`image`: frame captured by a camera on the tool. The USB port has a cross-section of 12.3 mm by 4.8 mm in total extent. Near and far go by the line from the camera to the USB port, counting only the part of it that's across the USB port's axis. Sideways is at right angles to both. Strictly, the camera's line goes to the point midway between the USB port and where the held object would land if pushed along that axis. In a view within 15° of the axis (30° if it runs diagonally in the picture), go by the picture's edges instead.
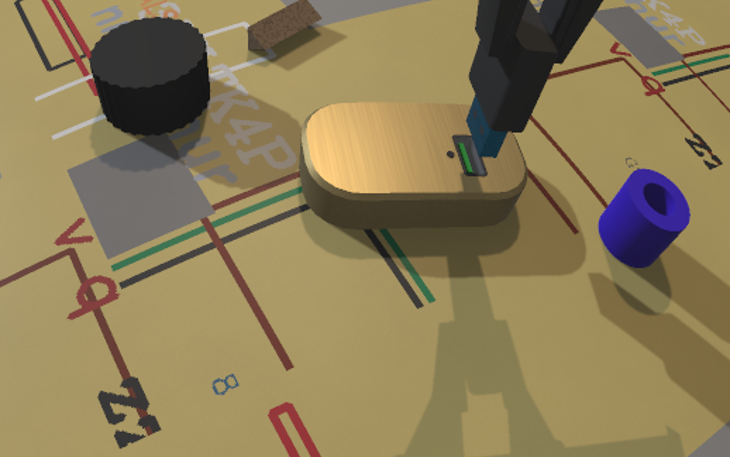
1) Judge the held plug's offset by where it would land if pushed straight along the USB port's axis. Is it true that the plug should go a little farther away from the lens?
Yes
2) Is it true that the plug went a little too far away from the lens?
No
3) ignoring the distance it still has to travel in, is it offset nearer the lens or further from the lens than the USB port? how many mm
nearer the lens, 4.0 mm
